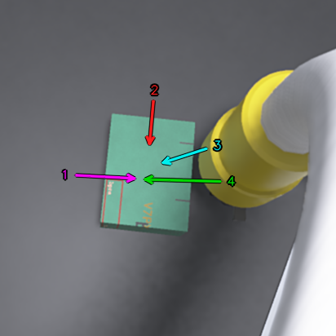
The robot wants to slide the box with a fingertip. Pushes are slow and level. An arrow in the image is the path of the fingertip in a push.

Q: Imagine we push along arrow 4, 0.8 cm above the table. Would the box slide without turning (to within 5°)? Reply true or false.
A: true
